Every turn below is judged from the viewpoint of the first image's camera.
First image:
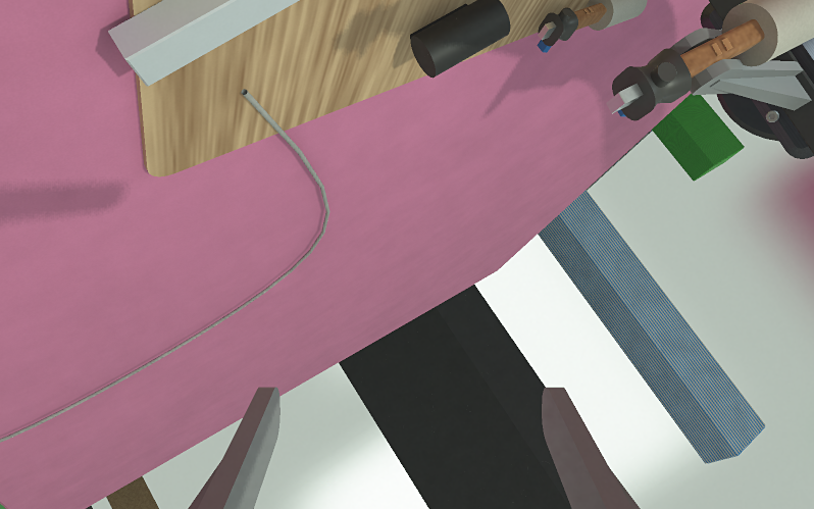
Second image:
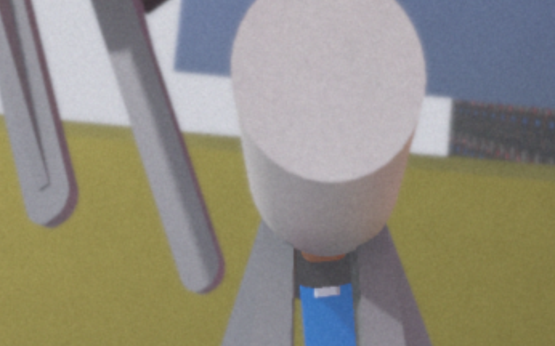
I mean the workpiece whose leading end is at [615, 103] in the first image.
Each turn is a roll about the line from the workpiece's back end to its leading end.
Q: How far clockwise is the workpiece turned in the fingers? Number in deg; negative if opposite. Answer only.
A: 5
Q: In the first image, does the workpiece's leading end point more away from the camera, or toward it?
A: Toward
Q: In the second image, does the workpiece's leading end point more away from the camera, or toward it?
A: Away
